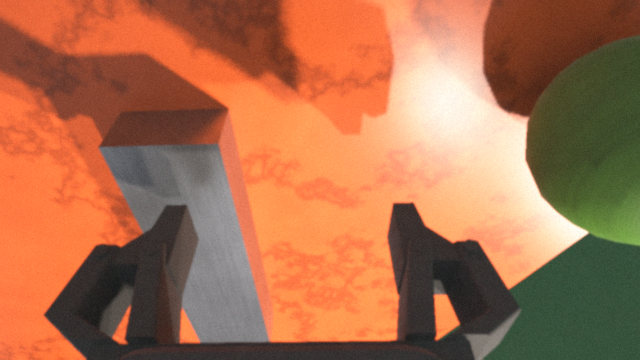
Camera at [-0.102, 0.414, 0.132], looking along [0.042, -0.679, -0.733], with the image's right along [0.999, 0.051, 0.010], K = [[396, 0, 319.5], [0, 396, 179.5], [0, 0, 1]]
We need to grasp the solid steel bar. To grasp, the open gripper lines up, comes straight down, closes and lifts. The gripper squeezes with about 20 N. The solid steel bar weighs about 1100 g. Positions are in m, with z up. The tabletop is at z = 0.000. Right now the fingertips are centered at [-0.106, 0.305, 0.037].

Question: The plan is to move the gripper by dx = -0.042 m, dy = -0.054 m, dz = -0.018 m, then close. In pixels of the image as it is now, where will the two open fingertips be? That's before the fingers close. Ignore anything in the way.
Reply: [132, 265] and [279, 263]

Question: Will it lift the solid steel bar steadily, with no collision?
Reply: Yes
